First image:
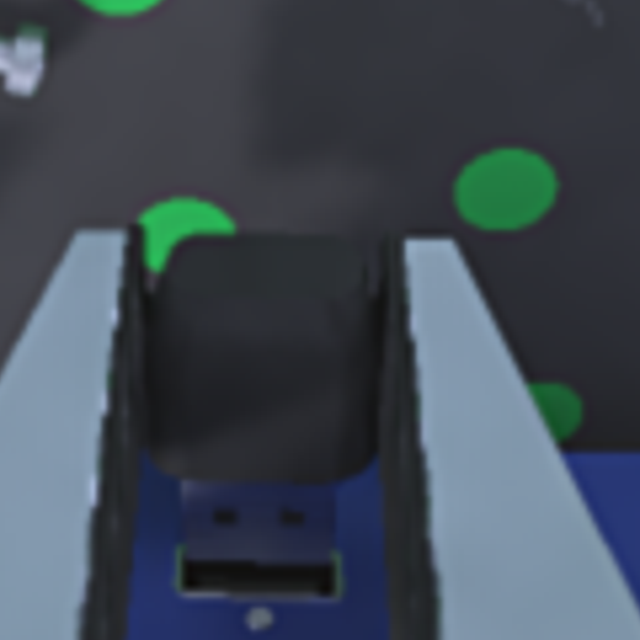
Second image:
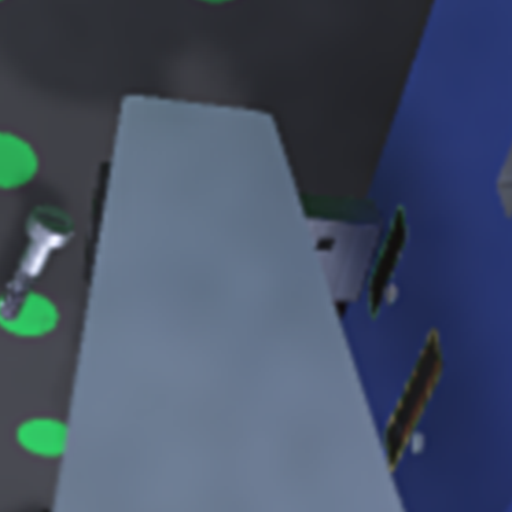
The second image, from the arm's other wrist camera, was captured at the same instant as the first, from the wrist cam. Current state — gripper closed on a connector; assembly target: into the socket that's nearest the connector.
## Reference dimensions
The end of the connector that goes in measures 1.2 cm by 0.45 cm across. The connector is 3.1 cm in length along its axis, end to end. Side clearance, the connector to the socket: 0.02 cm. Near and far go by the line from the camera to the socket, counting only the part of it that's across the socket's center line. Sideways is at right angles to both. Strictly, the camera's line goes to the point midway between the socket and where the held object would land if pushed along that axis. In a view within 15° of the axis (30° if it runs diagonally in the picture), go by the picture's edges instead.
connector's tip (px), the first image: x=258, y=543
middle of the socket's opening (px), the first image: x=258, y=572
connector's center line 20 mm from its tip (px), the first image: x=262, y=370
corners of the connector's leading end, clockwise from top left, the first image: x=185, y=521, x=331, y=524, x=332, y=564, x=182, y=561
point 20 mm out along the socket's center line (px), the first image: x=275, y=401
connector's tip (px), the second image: x=368, y=251
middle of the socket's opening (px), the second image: x=387, y=262
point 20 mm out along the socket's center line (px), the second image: x=207, y=238
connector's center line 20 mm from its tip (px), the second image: x=188, y=234
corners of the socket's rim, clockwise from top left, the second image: x=400, y=206, x=406, y=235, x=373, y=317, x=369, y=287
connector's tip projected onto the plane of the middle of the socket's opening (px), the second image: x=385, y=253
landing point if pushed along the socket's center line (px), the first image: x=256, y=558

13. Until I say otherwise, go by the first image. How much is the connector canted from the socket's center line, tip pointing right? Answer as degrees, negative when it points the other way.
3

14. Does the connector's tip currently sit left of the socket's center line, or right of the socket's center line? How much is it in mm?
0.3 mm left

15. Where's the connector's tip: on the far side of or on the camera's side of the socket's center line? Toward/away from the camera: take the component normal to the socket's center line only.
far side

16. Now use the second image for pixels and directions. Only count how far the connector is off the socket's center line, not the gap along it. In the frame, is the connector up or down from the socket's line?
It's up from the line in the frame.

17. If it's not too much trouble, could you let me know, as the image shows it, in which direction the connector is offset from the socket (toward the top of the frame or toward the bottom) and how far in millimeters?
Toward the top of the frame, 1.0 mm
